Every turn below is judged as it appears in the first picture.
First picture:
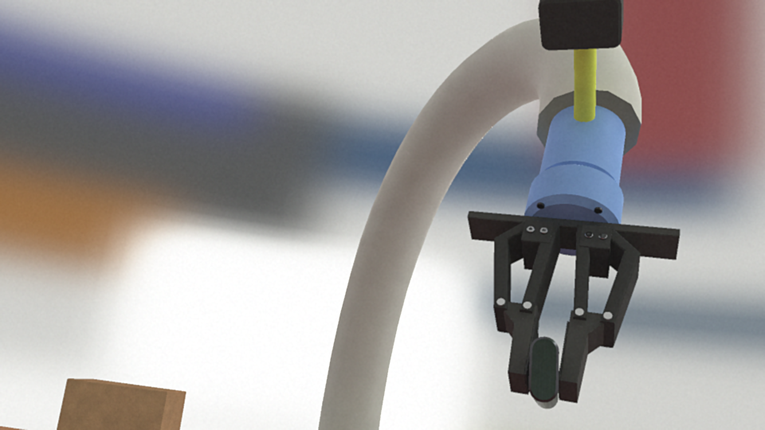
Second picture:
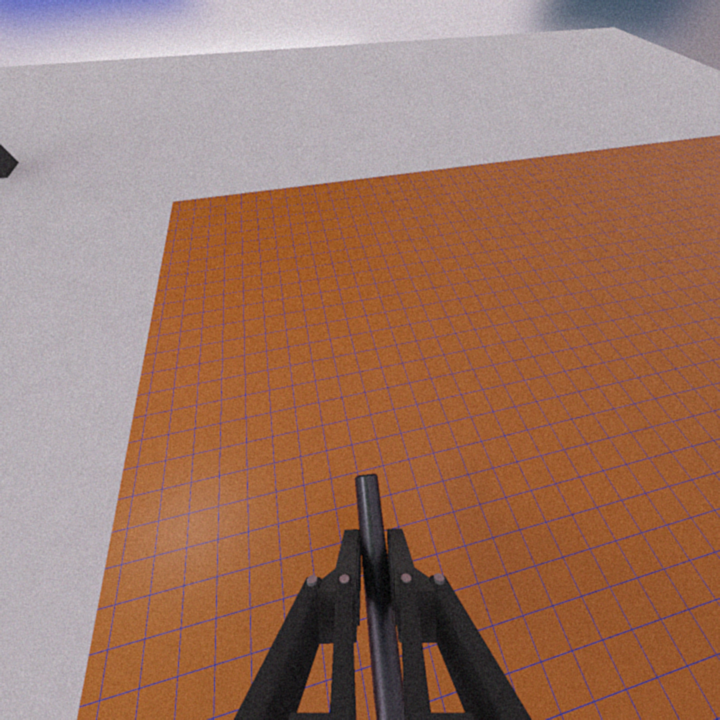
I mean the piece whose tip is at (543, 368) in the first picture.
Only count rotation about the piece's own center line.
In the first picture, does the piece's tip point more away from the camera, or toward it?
toward
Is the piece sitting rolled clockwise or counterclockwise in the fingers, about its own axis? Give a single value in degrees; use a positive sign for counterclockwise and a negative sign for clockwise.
5.3
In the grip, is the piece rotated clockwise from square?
no
